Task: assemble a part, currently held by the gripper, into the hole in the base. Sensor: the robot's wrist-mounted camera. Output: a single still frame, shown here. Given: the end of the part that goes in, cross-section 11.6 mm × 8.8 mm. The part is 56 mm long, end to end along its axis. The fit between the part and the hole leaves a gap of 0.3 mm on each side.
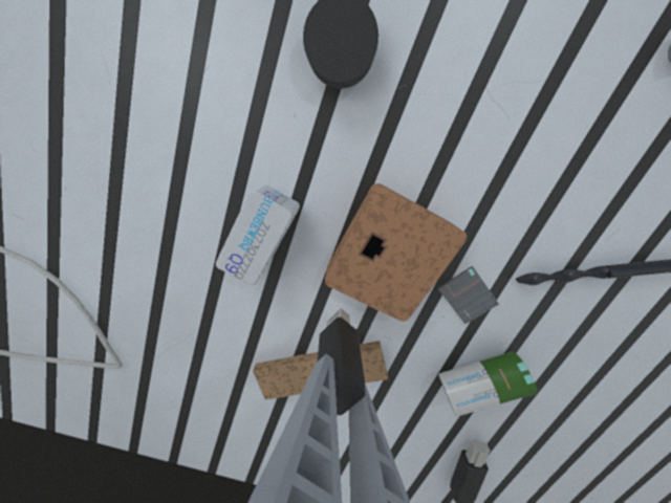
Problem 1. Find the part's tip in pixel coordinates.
(337, 318)

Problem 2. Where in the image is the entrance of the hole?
(372, 247)

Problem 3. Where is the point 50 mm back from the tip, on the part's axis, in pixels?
(340, 383)

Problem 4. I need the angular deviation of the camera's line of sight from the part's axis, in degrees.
30.5 degrees

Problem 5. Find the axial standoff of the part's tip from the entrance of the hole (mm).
4.4 mm

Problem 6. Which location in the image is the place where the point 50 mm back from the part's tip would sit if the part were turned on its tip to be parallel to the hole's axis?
(335, 388)

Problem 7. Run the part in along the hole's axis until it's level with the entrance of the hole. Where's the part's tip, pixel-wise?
(338, 313)

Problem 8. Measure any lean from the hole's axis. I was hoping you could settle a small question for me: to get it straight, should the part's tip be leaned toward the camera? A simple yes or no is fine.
Yes

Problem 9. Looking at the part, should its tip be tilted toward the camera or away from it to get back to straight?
toward

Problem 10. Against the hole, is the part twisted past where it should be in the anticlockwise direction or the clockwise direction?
clockwise

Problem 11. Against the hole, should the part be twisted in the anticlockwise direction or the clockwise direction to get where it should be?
anticlockwise

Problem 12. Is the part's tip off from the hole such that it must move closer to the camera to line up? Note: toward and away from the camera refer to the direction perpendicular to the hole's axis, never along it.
Yes

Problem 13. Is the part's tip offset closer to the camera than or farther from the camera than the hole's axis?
Farther
